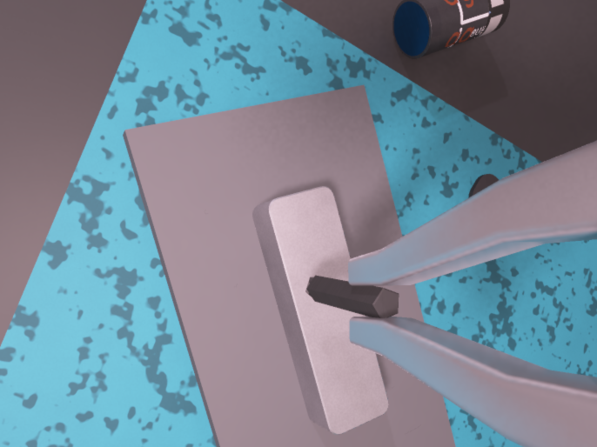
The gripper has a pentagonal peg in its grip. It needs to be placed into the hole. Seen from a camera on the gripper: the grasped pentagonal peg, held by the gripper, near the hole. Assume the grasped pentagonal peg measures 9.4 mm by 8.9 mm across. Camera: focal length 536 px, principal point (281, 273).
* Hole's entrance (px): (316, 287)
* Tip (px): (318, 288)
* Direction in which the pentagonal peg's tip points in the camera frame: [-0.41, -0.08, 0.91]
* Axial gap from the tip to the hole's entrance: 16 mm
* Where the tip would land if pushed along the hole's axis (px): (299, 287)
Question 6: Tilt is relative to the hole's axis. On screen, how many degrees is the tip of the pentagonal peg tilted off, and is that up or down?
5°, up
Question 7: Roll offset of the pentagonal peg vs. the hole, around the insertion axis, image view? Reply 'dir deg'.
cw 16
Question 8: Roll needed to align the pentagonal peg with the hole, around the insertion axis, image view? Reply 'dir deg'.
ccw 16
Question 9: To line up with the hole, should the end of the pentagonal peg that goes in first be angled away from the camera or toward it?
away
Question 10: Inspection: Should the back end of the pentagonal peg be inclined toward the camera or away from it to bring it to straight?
The back end should be inclined 2° toward the camera.
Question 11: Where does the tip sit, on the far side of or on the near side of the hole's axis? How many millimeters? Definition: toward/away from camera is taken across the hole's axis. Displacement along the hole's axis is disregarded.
7 mm to the near side
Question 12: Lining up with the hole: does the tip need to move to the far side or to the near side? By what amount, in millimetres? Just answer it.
7 mm to the far side
